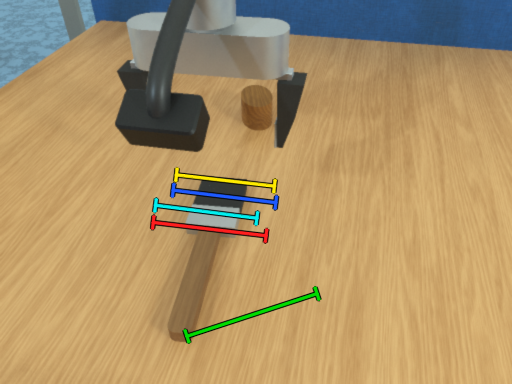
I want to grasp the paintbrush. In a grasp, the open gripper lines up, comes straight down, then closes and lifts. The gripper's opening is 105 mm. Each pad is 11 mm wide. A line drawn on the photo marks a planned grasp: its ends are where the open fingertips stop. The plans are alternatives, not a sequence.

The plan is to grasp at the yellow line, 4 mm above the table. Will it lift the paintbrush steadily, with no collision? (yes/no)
no

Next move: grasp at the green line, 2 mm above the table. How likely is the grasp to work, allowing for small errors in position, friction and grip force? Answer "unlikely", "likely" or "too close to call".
unlikely
